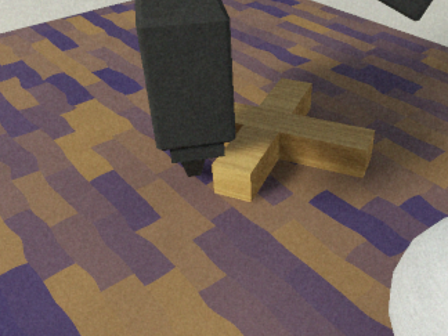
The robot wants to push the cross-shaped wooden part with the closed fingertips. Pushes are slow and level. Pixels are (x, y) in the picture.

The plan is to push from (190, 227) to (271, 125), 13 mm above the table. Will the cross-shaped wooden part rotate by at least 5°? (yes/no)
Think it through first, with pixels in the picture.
In the picture, it goes mostly up.
The center of mass is at (268, 132). Projected to the push's height, it's at (268, 127).
The push's line passes through the center of mass.
Pushing up, through the center of mass, slides it with almost no turn.
Answer: no
